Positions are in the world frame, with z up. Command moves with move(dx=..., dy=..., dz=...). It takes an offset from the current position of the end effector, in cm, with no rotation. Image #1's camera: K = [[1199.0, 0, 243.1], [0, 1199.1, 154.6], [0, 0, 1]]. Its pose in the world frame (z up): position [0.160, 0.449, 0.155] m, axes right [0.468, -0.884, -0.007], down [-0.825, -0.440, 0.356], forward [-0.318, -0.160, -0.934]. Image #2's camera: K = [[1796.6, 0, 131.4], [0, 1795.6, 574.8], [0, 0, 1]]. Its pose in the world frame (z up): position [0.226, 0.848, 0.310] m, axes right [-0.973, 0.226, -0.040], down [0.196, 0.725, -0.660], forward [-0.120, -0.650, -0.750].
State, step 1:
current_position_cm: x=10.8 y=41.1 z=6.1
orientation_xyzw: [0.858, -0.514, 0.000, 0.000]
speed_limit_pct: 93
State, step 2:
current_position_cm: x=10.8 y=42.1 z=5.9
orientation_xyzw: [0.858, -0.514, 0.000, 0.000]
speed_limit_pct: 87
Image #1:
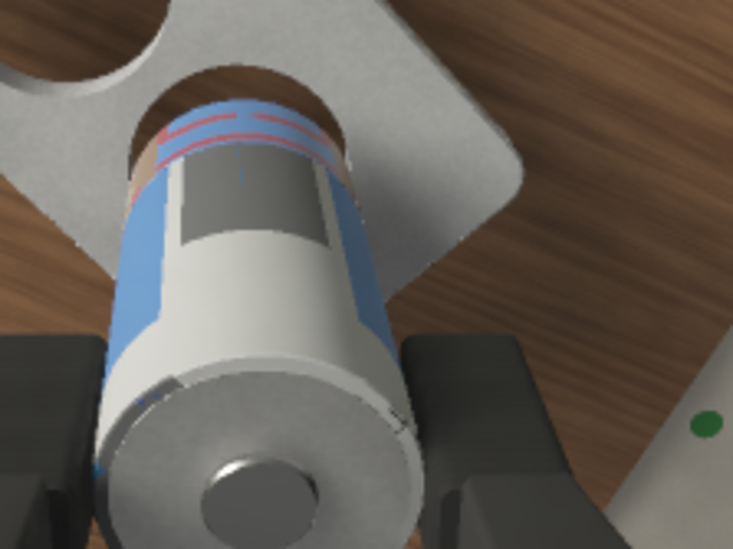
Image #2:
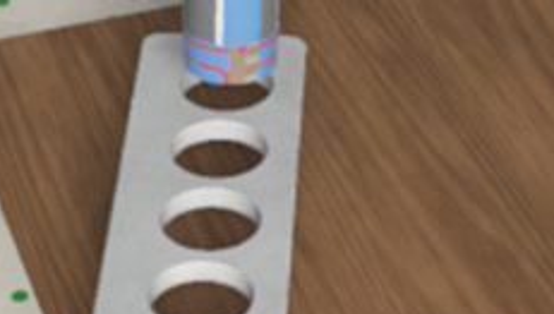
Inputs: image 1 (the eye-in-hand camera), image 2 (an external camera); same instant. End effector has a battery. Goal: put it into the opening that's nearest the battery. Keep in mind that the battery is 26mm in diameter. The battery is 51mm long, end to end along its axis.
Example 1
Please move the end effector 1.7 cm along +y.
move(dx=0.0, dy=1.7, dz=0.0)
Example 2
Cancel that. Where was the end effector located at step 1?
x=10.8 y=41.1 z=6.1
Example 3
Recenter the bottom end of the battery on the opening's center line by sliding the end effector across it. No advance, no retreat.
move(dx=0.1, dy=0.1, dz=0.0)
